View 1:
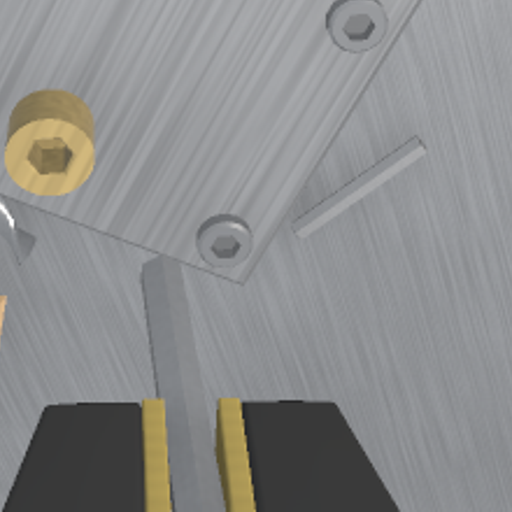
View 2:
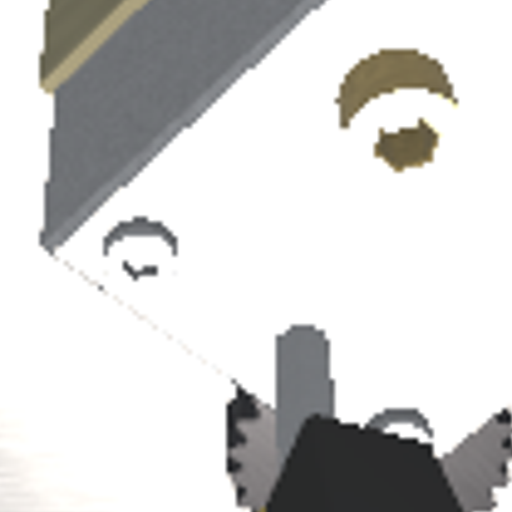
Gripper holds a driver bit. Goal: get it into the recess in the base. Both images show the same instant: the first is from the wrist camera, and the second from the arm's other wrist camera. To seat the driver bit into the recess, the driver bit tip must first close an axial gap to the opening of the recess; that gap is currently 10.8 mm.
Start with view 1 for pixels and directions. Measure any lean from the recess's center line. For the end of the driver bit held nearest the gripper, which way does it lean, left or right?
right
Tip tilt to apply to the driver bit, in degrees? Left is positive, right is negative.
-3°
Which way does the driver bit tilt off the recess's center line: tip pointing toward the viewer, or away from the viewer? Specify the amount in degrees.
Toward, 2°
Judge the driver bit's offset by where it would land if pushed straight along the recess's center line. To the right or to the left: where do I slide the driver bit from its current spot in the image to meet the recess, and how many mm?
To the left, 10.2 mm
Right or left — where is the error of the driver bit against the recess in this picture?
Right
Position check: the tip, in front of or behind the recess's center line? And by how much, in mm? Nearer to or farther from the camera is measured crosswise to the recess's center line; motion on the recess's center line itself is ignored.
Behind, 5.3 mm
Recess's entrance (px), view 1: (49, 158)
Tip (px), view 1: (160, 270)
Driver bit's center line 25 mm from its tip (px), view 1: (197, 506)
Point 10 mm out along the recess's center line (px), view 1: (46, 219)
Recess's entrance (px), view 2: (406, 143)
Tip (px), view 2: (302, 341)
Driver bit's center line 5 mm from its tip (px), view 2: (305, 397)
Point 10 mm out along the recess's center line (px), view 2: (430, 230)
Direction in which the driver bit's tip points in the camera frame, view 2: [0.00, -0.46, 0.89]
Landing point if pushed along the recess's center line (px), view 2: (289, 240)
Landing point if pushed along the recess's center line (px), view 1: (154, 201)
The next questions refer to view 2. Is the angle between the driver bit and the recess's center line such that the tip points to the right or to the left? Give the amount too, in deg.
Right, 3°
